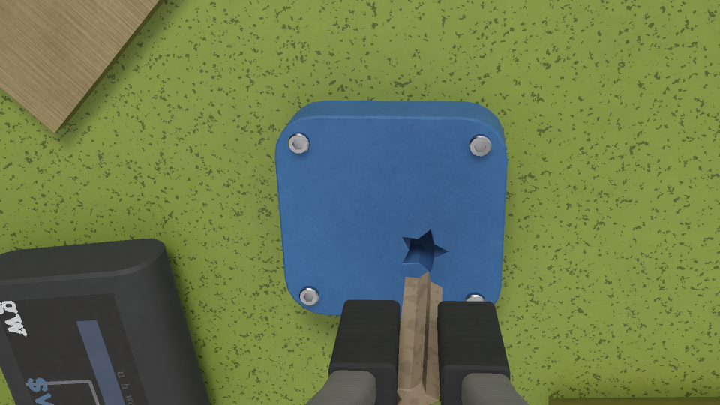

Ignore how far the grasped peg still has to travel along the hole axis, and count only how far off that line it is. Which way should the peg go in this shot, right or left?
It should go left.
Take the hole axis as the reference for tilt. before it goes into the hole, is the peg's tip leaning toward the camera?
yes
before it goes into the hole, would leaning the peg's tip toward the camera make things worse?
yes
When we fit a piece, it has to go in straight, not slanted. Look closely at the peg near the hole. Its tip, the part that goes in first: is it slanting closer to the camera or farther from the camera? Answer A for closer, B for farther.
A
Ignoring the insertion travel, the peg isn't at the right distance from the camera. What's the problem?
It's too far from the camera.
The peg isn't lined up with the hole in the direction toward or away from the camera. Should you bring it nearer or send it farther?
Nearer
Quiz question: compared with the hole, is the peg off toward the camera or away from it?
Away from it
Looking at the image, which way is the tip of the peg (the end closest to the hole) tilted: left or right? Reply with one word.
left
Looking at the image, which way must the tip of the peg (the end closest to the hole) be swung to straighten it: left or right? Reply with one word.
right
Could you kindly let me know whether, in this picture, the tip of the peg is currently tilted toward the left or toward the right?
The tip is tilted toward the left.
